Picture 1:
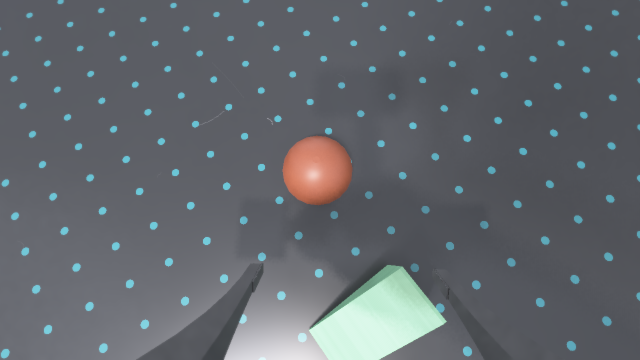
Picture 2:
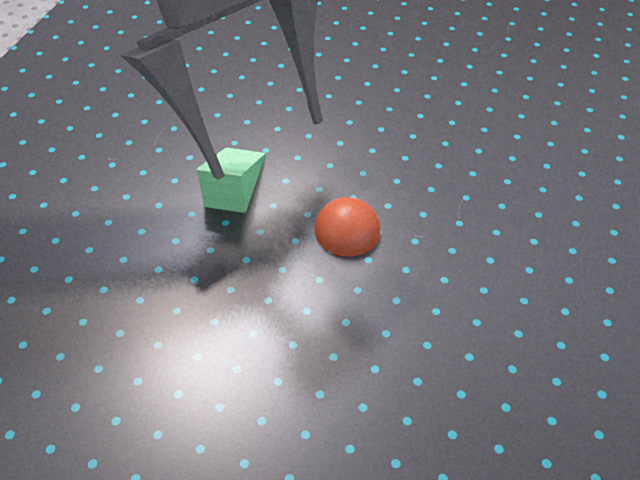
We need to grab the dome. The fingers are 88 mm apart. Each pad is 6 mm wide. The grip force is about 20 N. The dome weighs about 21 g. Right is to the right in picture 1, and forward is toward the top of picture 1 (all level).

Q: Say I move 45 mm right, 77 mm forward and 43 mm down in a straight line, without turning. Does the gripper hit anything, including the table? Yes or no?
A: Yes
